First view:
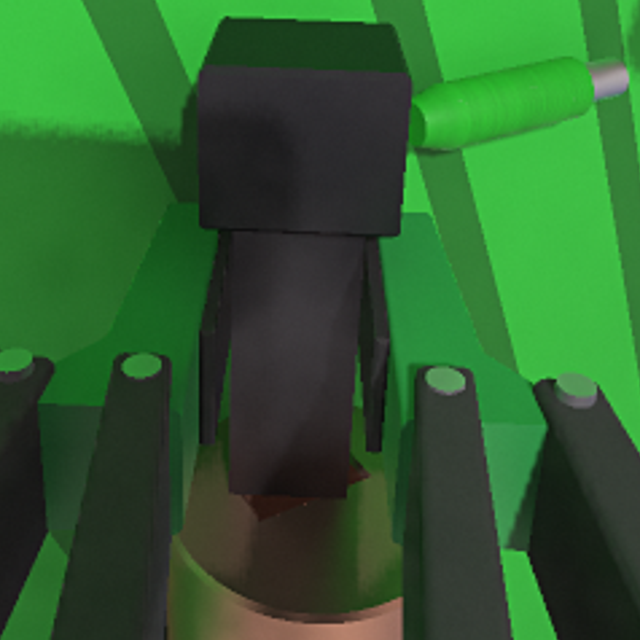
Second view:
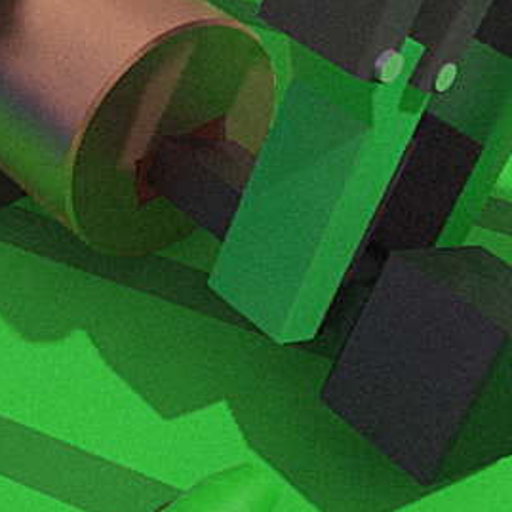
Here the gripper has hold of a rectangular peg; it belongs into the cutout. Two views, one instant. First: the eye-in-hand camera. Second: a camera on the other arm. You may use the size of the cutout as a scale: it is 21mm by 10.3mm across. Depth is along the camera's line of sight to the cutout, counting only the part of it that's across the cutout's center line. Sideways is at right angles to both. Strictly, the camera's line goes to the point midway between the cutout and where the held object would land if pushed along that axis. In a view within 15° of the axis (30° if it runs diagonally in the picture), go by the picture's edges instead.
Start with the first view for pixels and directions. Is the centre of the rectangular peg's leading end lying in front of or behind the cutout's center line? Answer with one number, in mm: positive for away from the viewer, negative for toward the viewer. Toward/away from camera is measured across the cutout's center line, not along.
-0.4
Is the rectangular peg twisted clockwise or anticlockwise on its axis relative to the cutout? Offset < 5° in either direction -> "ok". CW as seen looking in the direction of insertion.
clockwise
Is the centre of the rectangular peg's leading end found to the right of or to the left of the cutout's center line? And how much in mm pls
2.0 mm left
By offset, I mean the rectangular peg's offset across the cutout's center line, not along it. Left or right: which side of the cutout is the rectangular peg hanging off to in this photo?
left
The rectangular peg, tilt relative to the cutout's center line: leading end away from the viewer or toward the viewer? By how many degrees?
0°
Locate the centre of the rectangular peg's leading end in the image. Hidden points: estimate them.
(288, 476)
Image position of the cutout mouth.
(299, 475)
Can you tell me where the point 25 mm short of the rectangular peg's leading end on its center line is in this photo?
(293, 359)
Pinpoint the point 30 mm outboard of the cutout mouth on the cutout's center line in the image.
(306, 334)
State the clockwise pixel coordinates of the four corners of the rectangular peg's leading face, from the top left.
(233, 454), (345, 459), (346, 499), (228, 493)
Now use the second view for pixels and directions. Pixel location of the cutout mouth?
(181, 160)
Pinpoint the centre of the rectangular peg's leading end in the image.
(189, 159)
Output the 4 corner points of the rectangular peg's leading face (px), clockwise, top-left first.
(162, 135), (233, 139), (215, 182), (143, 181)
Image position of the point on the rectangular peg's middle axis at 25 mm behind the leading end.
(275, 224)
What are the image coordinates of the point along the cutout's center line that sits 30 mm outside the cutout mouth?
(286, 239)
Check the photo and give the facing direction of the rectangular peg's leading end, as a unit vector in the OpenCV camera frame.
[-0.69, -0.49, 0.53]
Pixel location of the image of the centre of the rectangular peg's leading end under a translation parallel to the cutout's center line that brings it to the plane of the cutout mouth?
(189, 159)
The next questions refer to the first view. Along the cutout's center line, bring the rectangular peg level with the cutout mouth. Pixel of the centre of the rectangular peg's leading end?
(288, 476)
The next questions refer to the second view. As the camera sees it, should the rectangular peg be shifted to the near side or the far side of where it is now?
the near side
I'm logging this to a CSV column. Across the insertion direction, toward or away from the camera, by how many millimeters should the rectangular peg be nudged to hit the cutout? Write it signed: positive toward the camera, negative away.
1.7
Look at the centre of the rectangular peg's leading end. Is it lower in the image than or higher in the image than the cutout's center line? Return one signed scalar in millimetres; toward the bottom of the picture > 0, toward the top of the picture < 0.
-1.1
